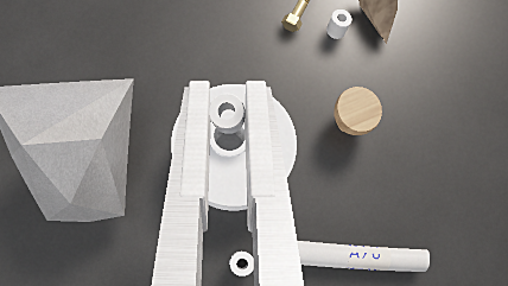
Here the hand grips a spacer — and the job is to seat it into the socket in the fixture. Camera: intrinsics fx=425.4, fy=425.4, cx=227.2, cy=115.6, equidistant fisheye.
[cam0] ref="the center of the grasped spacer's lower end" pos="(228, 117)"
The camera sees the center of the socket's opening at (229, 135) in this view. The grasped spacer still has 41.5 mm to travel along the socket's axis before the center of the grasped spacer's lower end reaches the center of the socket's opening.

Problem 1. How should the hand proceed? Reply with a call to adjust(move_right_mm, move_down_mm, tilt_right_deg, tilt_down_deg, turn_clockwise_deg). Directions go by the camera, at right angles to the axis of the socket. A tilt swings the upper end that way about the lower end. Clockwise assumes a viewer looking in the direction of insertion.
adjust(0.5, -4.5, 3, -9, 0)
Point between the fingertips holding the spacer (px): (227, 101)
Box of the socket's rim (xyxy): [213, 120, 245, 150]
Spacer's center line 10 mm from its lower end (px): (227, 113)
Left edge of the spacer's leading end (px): (212, 117)
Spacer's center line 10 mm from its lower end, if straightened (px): (228, 108)
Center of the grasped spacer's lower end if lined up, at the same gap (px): (230, 104)
